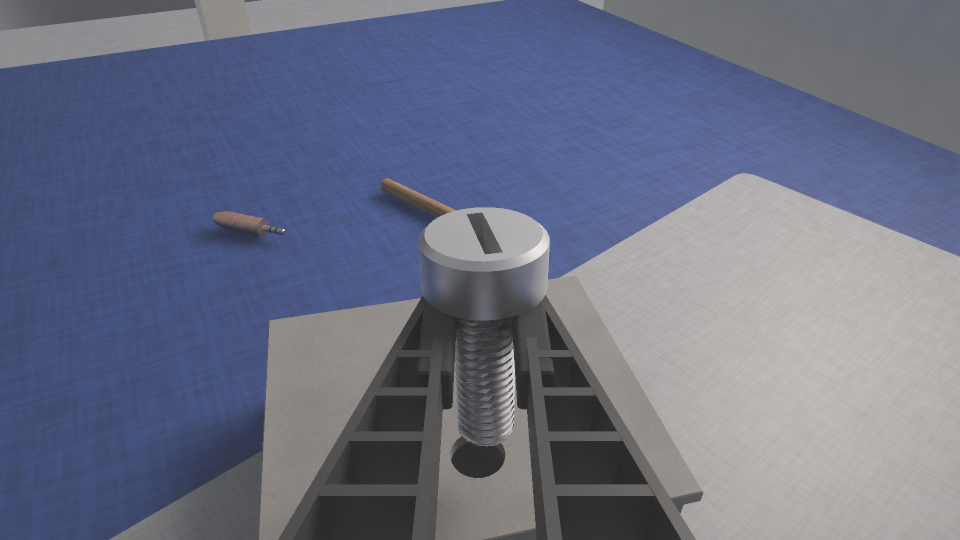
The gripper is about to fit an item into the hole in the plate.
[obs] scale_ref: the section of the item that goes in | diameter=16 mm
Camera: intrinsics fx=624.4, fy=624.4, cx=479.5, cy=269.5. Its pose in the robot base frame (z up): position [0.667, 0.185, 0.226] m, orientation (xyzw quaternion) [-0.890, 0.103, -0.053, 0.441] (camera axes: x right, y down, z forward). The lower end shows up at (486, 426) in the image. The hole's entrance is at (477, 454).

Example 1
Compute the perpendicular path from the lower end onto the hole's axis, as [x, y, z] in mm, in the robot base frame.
[-1.0, 5.8, 0.0]
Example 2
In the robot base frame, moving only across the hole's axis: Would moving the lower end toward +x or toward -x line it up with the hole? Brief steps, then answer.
Move to the right ≈ -2.3 mm, along [0.97, -0.24, 0.00]
Move further from the camera ≈ 5.4 mm, along [0.24, 0.97, 0.00]
x: -2.3 × 0.97 + 5.4 × 0.24 = -0.9 mm
=> -x
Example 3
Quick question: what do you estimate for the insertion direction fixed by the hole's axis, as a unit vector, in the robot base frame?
[0.00, 0.00, -1.00]
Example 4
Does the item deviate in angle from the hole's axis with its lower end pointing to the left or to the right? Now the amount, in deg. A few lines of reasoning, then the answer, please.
Lower end at (486, 426)
50 mm back along its center line: (484, 272)
If it were straight, that would be at (487, 287)
The difference has a component of 3.7 px to the left
At about 4.26 px/mm, that's 3.7 / 4.26 = 0.9 mm
Its top leans asin(0.9 / 50) = 1° that way, so its lower end points to the right
=> 1 degree right
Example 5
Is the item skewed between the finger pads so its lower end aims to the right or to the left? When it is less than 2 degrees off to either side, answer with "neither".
neither
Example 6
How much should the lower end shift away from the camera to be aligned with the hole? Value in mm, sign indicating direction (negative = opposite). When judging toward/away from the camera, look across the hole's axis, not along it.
5.4
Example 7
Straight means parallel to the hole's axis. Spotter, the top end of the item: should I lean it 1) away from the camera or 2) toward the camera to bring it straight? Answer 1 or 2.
2
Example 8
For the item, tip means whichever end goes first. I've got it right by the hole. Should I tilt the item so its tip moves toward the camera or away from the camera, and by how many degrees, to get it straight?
Tip away from the camera, 7°
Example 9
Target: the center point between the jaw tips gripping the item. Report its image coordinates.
(484, 290)
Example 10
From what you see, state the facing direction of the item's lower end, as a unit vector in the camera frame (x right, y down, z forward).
[0.01, 0.86, 0.51]
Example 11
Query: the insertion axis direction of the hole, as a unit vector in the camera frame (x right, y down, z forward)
[0.00, 0.80, 0.60]
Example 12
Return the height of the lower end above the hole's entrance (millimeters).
19.7
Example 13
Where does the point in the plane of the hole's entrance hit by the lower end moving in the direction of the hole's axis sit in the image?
(485, 469)
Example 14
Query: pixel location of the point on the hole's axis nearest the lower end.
(477, 411)
